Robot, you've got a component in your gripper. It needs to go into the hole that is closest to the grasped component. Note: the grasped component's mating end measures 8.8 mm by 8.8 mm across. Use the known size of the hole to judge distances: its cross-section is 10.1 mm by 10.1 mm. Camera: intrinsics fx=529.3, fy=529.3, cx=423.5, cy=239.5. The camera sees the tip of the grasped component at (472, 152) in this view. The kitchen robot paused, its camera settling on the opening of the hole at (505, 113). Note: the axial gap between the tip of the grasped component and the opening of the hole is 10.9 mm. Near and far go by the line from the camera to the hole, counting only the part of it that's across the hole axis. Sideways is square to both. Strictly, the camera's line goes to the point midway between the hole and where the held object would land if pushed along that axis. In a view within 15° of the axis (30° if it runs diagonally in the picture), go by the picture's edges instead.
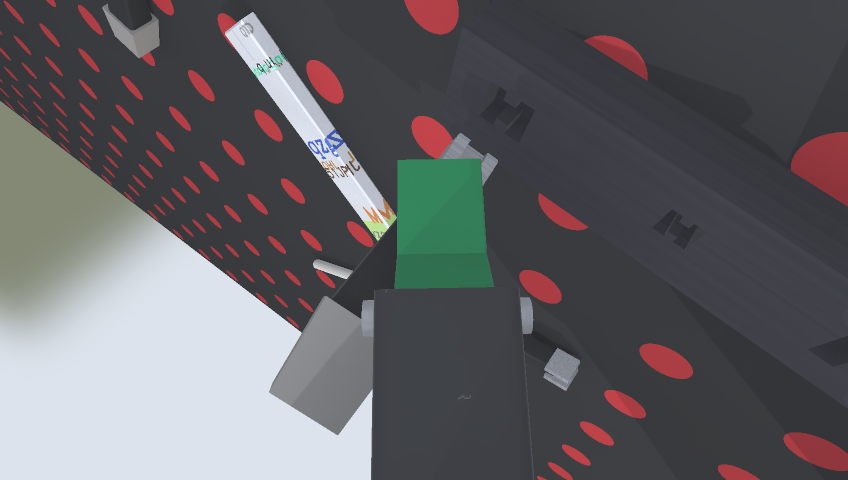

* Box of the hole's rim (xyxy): [479, 83, 533, 140]
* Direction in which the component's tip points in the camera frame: [0.54, -0.82, 0.21]
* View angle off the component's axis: 67 deg
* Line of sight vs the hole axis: 49 deg
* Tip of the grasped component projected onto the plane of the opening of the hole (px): (503, 119)
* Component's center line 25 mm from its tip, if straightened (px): (389, 241)

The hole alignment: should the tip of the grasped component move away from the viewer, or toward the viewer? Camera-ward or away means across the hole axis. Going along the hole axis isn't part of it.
Toward

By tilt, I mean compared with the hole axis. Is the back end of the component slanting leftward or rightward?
It slants rightward.

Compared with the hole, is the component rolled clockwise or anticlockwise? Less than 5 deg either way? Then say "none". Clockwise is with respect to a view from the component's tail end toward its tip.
Clockwise

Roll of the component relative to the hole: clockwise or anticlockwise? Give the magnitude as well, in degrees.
Clockwise, 16 deg

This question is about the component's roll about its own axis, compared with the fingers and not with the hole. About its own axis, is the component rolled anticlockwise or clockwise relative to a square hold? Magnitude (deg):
Clockwise, 16 deg

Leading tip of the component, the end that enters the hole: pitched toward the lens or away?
Toward the lens
